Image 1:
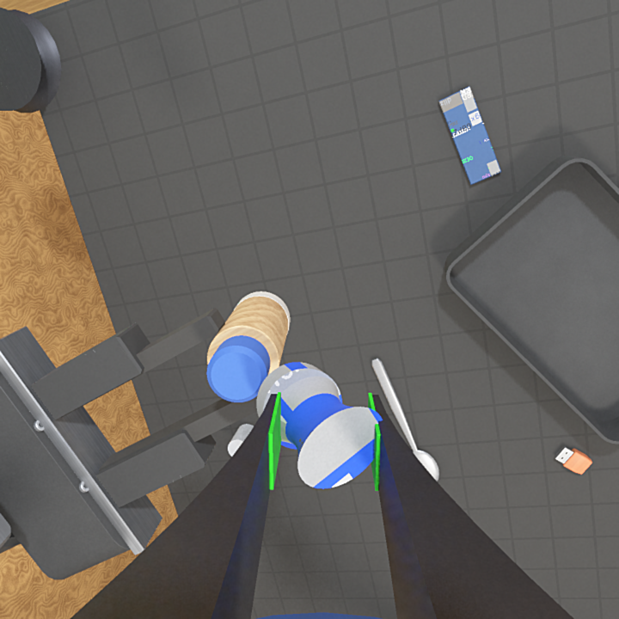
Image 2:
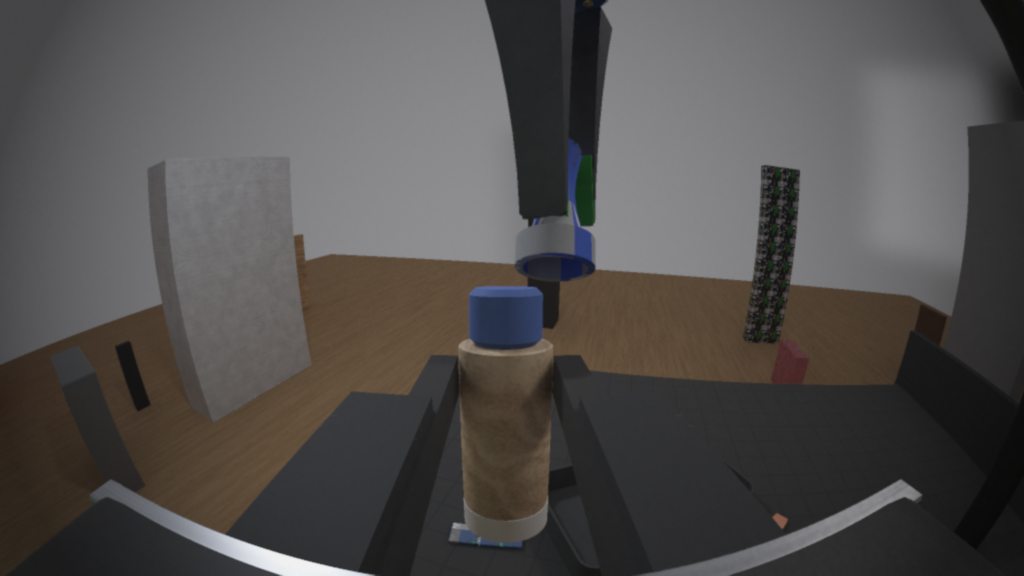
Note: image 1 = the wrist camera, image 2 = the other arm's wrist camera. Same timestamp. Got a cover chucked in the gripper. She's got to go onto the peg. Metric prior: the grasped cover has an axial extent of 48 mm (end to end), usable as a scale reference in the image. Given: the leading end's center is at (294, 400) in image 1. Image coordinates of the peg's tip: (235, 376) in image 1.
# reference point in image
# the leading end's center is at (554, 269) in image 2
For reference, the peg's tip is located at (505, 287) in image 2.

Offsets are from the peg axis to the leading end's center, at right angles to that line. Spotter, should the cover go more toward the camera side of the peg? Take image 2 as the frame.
Yes

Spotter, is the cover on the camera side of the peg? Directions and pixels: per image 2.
No

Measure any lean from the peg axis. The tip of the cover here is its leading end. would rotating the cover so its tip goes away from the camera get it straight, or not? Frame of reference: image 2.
yes

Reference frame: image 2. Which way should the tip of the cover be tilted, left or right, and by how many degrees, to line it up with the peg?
Right, 2 degrees
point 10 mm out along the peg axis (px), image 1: (231, 386)
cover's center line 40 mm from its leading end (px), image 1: (332, 437)
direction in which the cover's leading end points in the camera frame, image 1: [-0.31, -0.10, 0.95]
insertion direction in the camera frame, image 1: [0.03, -0.23, 0.97]
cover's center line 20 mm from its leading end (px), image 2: (556, 218)
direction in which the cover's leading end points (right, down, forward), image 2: [-0.07, 0.95, -0.31]
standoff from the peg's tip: 0.006 m
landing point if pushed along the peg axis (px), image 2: (554, 285)
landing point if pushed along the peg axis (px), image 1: (295, 394)

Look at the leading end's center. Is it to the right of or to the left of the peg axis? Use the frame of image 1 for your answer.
right

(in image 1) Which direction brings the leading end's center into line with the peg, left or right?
left

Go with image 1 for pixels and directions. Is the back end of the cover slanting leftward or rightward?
It slants rightward.

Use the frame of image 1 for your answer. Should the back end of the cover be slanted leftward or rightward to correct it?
It should be slanted leftward.
